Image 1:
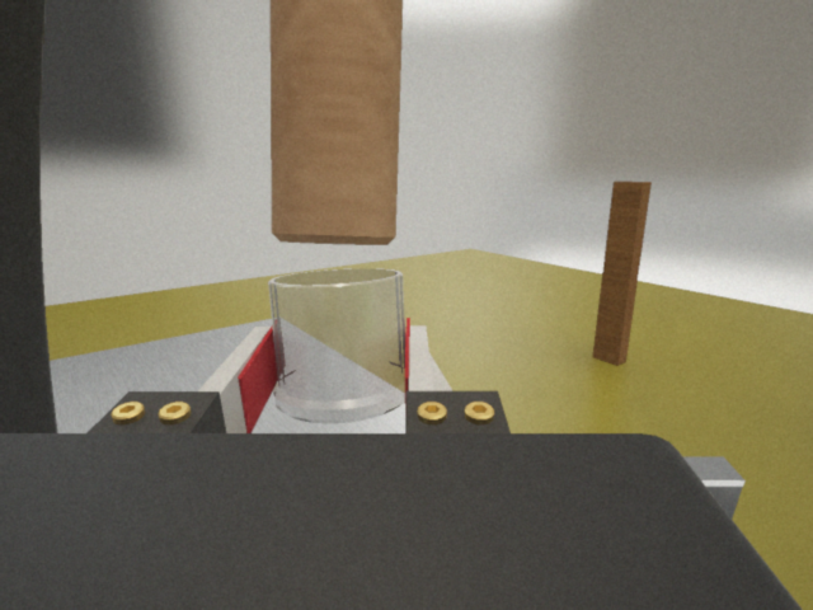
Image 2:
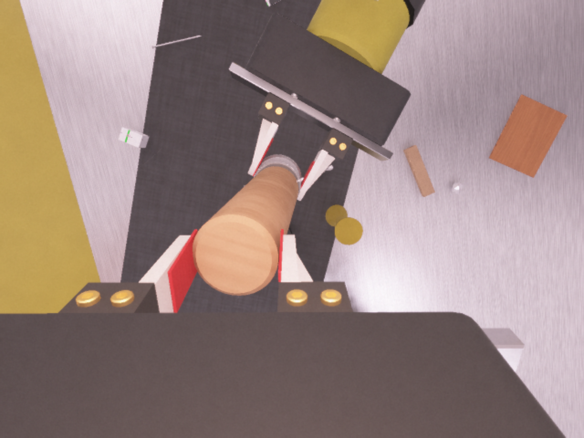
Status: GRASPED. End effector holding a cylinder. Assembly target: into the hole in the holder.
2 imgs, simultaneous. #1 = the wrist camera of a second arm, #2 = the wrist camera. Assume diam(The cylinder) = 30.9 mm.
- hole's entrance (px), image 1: (336, 276)
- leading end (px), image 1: (334, 243)
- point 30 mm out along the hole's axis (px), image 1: (327, 153)
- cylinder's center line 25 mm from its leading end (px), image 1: (335, 140)
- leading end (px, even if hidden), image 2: (275, 188)
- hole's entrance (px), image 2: (276, 186)
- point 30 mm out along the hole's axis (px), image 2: (274, 196)
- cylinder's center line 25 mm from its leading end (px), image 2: (270, 197)
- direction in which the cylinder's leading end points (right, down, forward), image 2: [0.08, -0.29, 0.95]
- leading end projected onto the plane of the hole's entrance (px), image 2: (276, 186)
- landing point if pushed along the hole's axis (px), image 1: (336, 275)
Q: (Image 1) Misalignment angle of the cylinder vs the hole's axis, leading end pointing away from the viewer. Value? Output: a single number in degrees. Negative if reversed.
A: -2
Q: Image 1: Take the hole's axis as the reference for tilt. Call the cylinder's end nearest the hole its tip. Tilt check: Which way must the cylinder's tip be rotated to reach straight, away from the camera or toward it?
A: The tip must be rotated 2° away from the camera.
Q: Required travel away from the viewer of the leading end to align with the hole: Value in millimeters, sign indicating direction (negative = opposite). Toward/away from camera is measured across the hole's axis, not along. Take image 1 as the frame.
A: -0.1
